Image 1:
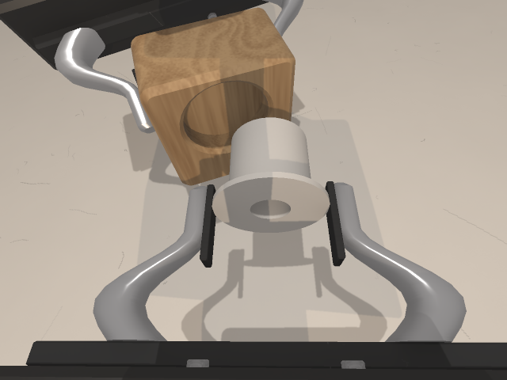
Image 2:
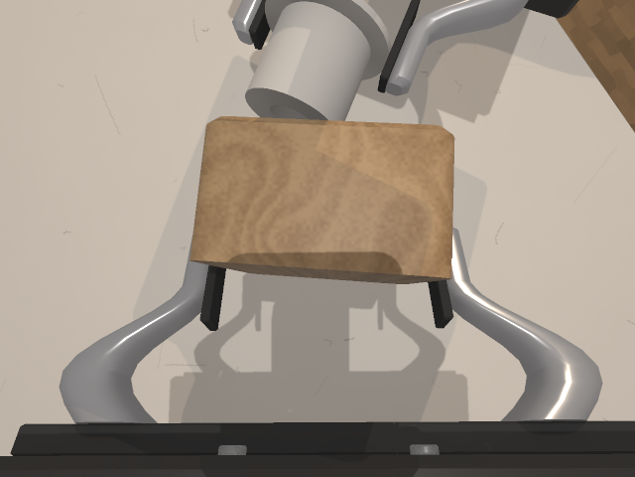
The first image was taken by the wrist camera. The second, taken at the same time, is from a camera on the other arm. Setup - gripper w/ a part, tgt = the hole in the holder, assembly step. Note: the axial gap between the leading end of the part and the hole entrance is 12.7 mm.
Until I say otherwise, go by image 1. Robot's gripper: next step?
Tilt the part's back end 18° right and 5° away from the camera, pivoting on its leading end. Move the part 11.4 mm left and 7.5 mm toward the camera. Then push it straight in.
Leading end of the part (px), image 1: (268, 144)
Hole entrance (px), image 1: (228, 121)
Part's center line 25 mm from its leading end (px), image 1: (270, 199)
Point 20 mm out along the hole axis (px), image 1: (242, 160)
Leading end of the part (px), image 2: (291, 118)
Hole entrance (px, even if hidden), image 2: (330, 154)
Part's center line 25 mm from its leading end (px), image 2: (323, 45)
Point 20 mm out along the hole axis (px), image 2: (335, 87)
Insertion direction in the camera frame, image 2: [-0.07, 0.99, -0.14]
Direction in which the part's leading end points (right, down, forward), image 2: [-0.38, 0.92, -0.09]
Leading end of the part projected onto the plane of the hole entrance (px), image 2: (288, 159)
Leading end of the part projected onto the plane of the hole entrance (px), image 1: (258, 122)
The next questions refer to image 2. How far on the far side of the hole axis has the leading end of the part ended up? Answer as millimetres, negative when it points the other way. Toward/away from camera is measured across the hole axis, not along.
+6.6
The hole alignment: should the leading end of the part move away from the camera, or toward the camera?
Toward
